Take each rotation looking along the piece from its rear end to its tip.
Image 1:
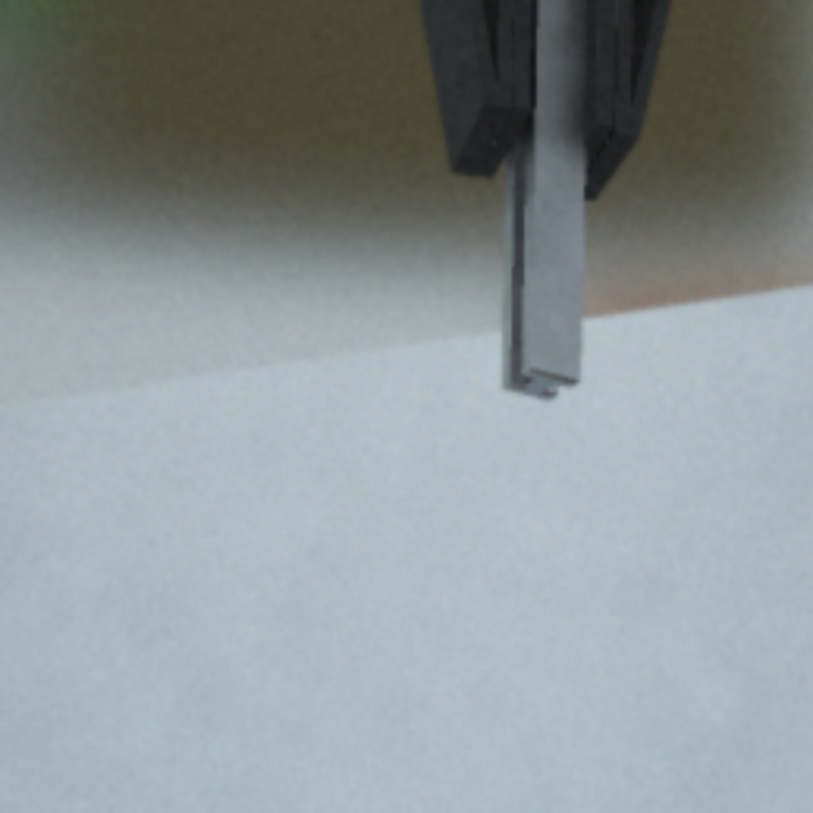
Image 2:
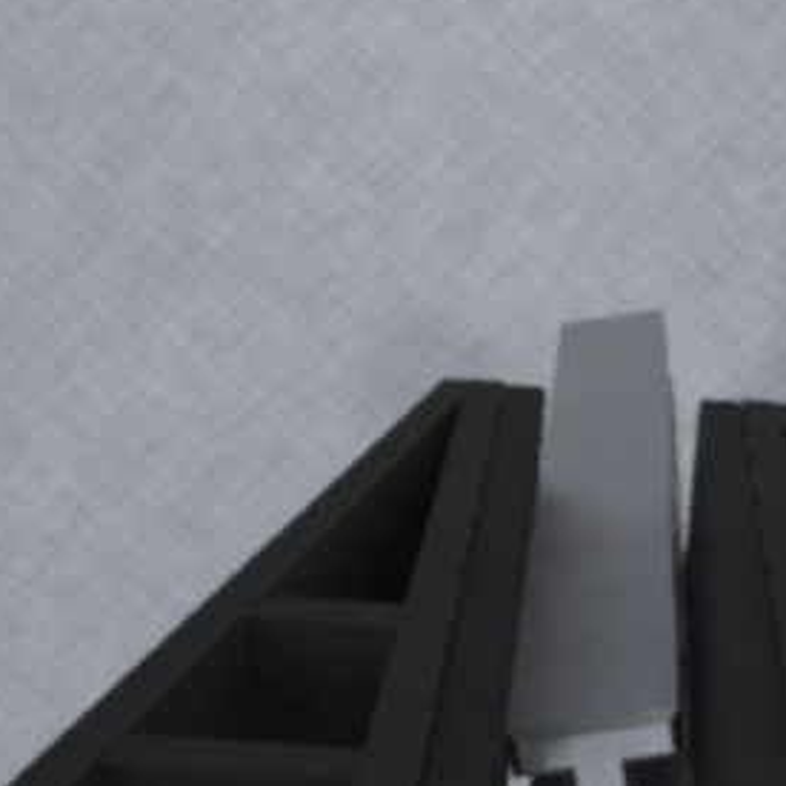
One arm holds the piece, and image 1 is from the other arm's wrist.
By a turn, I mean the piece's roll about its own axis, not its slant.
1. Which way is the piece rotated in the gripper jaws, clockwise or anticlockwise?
Anticlockwise
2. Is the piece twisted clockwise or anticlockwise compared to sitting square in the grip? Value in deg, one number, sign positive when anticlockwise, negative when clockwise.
13
